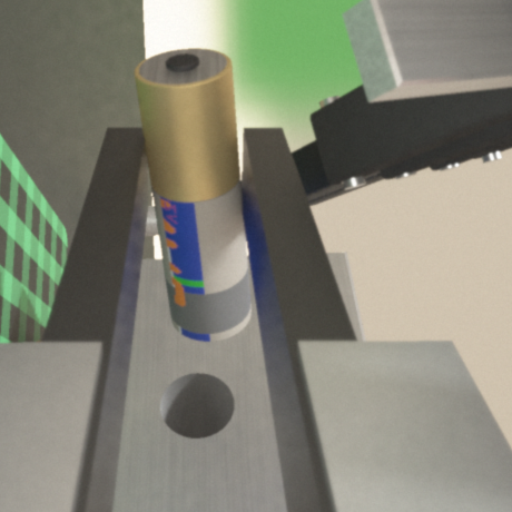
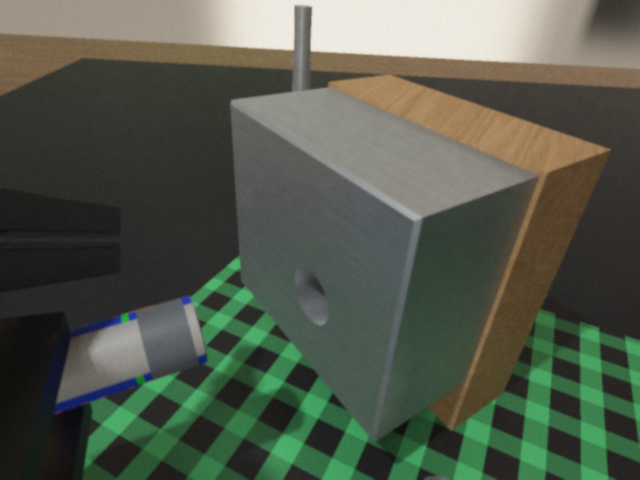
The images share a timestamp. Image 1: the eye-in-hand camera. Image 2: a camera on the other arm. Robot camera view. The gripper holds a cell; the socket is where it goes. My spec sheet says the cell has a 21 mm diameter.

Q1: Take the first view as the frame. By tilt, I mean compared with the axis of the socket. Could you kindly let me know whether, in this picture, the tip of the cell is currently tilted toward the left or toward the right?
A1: The tip is tilted toward the right.

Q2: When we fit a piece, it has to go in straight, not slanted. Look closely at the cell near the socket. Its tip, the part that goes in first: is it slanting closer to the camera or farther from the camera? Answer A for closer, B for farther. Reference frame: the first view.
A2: A

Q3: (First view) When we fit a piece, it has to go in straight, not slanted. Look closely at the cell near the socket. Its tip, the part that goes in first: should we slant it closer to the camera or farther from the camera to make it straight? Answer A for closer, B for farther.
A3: B

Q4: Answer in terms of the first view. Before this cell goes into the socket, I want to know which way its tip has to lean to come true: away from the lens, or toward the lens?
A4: Away from the lens

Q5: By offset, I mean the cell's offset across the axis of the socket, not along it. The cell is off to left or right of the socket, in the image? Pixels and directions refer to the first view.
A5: Right

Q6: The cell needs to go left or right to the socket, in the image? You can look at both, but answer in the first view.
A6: Left
